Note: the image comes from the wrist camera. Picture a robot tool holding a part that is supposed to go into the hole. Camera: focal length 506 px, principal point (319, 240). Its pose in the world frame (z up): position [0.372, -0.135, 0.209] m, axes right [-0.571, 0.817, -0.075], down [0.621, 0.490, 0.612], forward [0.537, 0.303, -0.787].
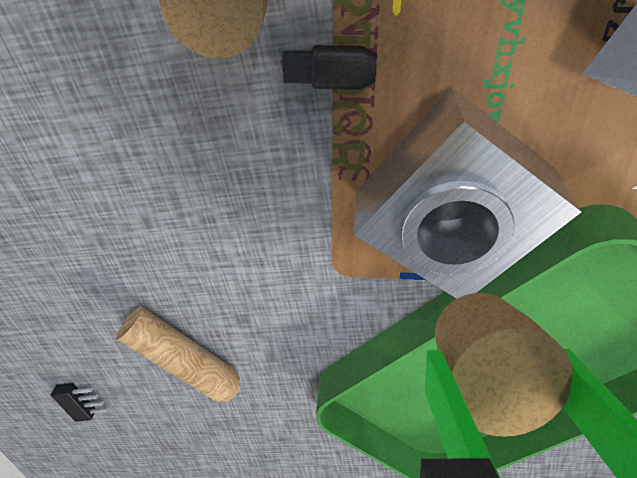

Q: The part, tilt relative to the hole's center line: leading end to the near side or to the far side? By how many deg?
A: Far side, 18°
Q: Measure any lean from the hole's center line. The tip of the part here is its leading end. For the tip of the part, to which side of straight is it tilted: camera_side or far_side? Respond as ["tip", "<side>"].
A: ["tip", "far_side"]
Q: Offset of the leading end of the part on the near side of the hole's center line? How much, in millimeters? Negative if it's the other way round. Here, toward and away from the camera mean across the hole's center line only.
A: -4.4
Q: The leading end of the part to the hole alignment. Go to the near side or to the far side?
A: Near side
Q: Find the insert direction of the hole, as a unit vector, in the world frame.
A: [0.00, 0.00, -1.00]
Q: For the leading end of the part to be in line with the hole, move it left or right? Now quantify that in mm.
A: Right, 1.2 mm
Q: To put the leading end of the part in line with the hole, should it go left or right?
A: Right
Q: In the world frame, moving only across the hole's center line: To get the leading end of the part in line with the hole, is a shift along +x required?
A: No
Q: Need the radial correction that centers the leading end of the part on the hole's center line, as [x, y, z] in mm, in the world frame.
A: [-3.5, -2.9, 0.0]
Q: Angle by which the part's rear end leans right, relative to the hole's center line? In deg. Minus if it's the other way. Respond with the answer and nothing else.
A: +11
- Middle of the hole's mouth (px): (457, 234)
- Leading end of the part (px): (476, 330)
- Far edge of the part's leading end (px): (486, 364)
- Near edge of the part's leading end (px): (465, 295)
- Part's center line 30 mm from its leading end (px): (507, 379)
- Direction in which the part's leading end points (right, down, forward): [0.00, -0.29, 0.96]
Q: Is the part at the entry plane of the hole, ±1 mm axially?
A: No
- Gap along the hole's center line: 48.4 mm
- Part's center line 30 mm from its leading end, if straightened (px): (493, 407)
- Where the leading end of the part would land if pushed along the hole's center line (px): (456, 242)
